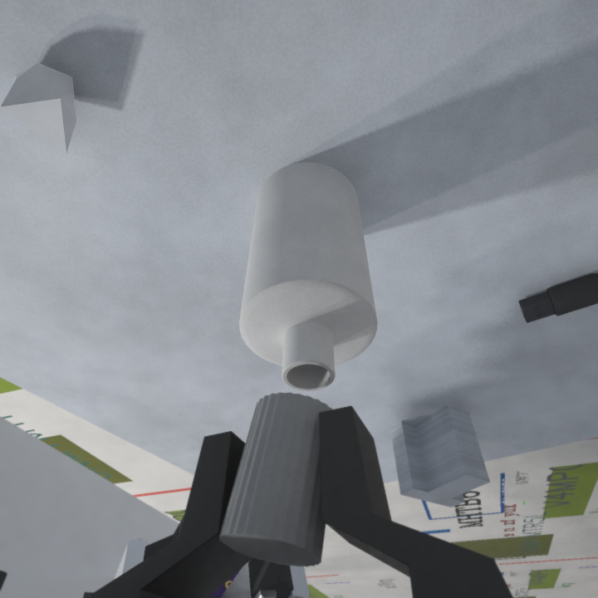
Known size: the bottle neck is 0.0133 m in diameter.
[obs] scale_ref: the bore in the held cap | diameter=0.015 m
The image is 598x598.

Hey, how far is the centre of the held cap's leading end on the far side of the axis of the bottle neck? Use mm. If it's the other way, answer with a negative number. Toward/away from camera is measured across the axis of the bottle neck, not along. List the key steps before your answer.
Leading end at x=297, y=415, bottle neck at x=308, y=377
Gap along the axis ≈ 8.6 mm
Pushed straight on, it lands at x=297, y=384
Its miss has a component of 7.5 px to the far side
Scale that way ≈ 2.23 px/mm
Offset = 7.5 / 2.23 = 3.4 mm
Answer: 3.4
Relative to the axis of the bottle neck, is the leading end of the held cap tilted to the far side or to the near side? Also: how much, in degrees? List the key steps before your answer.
If it were straight, the held cap would be seen about 61° from end-on
It's seen about 63° from end-on
Its tail end leans 63 - 61 = 2° to the far side, so its leading end points to the near side
Answer: 2 degrees to the near side
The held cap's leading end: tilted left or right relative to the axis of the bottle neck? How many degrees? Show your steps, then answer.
Leading end at x=297, y=415
20 mm back along its center line: x=279, y=501
If it were straight, that would be at x=295, y=502
The difference has a component of 16.4 px left
At about 4.81 px/mm, that's 16.4 / 4.81 = 3.4 mm
Its tail end leans asin(3.4 / 20) = 10° that way, so its leading end points right
Answer: 10 degrees right
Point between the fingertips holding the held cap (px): x=288, y=438
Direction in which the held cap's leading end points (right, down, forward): [0.18, -0.72, 0.67]
